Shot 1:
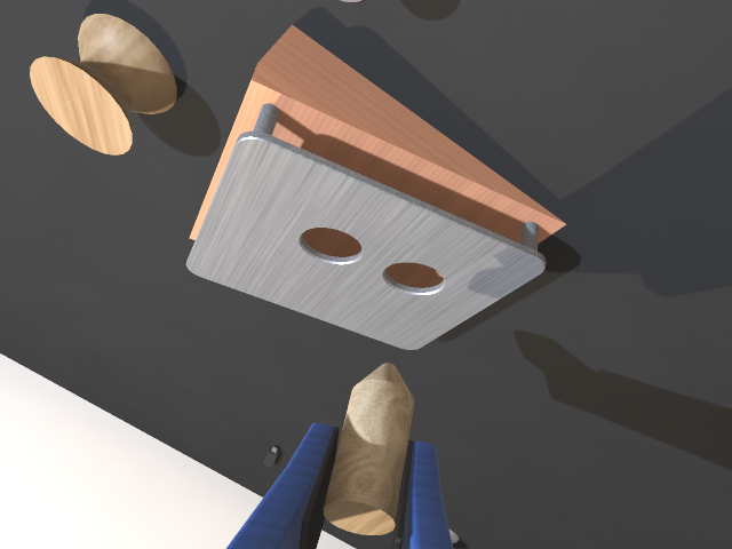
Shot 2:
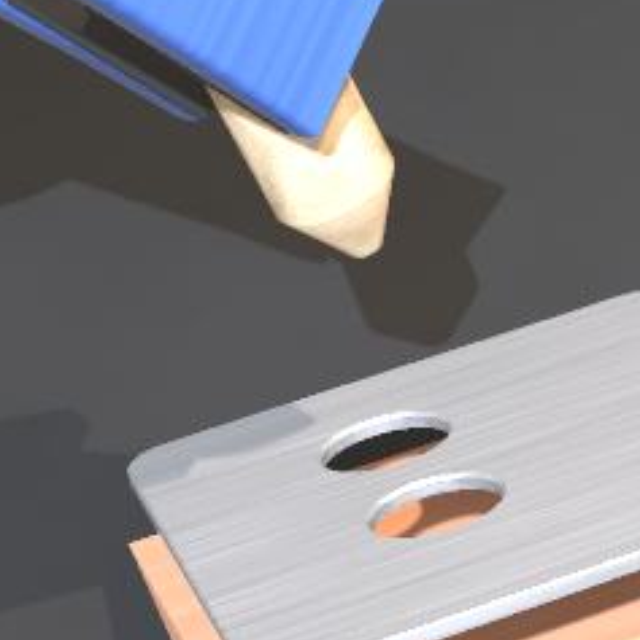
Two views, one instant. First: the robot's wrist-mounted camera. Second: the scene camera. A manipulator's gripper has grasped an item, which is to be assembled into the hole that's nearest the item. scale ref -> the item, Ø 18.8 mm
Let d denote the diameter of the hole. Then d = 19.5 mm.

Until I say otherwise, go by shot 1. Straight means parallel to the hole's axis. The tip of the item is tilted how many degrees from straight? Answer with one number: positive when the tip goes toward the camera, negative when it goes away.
-15°
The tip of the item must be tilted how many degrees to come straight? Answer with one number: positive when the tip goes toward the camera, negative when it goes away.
+15°
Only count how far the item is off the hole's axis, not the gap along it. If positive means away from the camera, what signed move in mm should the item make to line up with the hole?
-3.6 mm
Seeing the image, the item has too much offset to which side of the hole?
The left
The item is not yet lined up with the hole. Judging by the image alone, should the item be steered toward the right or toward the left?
Toward the right
